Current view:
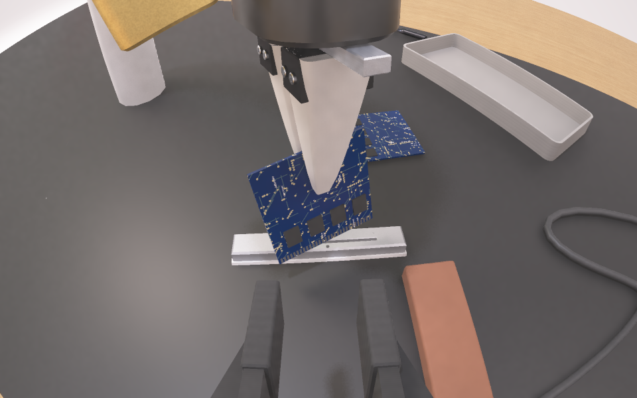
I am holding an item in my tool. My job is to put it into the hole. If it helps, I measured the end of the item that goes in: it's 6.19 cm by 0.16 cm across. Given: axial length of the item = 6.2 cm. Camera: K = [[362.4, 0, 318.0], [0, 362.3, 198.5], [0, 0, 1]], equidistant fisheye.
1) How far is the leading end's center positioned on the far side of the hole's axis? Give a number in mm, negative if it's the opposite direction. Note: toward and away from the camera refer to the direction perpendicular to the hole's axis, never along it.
-8.2
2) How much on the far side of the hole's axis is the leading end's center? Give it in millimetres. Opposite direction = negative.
-8.2
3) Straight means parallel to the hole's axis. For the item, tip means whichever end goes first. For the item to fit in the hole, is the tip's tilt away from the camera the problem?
No
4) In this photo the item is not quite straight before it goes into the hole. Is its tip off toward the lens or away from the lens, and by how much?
Toward the lens, 2°
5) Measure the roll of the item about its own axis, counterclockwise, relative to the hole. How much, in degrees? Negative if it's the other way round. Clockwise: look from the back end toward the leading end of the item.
+24
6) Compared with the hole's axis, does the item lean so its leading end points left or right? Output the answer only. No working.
Right
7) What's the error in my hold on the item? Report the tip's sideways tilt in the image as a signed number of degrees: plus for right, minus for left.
8°
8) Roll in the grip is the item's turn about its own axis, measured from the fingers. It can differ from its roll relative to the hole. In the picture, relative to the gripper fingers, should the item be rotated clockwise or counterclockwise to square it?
It should be rotated clockwise.
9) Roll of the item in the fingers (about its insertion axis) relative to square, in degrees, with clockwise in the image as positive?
-3°
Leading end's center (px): [327, 240]
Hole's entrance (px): [327, 241]
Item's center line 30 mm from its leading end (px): [318, 201]
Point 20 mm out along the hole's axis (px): [327, 218]
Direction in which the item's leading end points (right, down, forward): [0.16, 0.76, 0.63]
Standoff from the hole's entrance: 10.4 mm
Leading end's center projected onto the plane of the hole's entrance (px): [327, 251]
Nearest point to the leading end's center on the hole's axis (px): [327, 229]
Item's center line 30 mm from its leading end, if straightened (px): [327, 201]
